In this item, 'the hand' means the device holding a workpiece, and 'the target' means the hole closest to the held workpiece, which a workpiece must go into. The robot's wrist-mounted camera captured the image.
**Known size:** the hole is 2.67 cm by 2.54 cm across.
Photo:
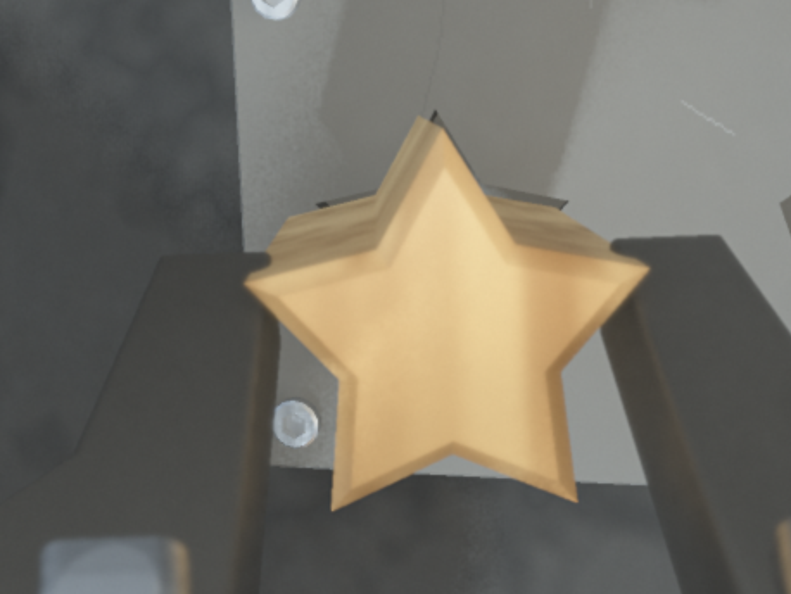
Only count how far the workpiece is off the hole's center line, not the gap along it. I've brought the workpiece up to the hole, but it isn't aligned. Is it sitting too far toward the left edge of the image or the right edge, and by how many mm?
The left edge, 0.9 mm

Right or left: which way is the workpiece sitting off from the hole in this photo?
left

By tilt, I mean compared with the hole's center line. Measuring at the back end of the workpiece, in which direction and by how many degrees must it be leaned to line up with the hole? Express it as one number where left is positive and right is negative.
+13°

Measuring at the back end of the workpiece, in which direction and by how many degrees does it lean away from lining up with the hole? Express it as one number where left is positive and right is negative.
-13°

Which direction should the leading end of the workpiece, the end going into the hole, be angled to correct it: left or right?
right
